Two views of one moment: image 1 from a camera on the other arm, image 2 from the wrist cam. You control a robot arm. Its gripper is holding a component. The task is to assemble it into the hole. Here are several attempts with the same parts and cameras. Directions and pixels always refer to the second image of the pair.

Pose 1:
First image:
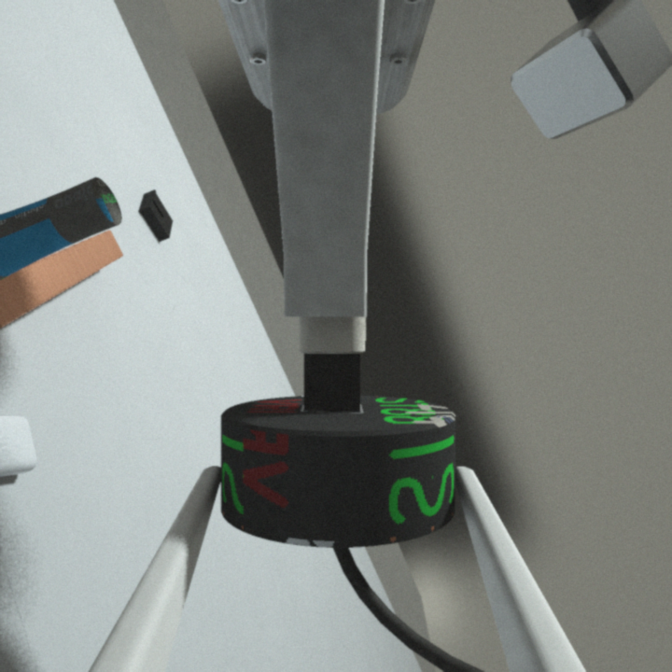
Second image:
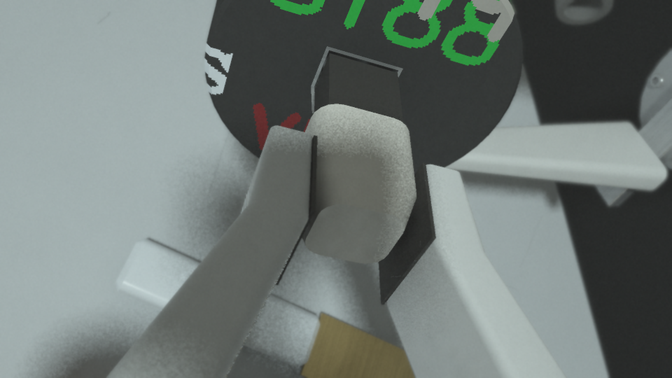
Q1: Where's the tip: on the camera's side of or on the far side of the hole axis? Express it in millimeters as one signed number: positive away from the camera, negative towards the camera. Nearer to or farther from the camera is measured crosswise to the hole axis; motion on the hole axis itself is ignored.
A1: 0.0

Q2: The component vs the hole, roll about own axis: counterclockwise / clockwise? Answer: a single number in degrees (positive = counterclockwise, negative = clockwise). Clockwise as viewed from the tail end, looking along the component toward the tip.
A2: 0.0

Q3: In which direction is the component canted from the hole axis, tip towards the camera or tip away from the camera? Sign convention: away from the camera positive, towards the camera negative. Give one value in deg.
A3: 0.0

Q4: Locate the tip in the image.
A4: [350, 91]

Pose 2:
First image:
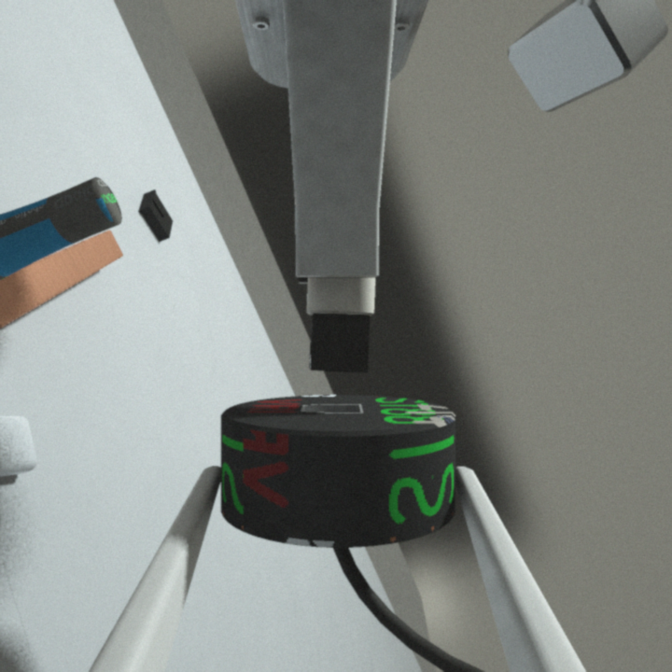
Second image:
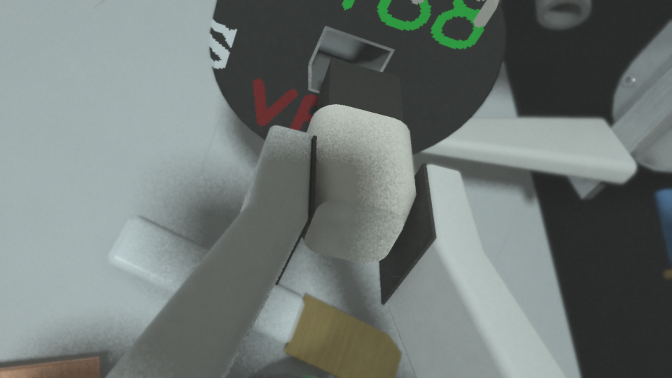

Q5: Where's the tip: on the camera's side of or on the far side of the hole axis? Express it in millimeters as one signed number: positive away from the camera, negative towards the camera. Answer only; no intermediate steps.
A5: -0.8

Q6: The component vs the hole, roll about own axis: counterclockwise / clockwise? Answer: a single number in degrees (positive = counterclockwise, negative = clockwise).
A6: 5.0

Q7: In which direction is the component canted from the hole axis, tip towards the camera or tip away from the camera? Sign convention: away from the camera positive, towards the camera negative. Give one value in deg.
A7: 2.9

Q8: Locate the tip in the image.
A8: [353, 97]
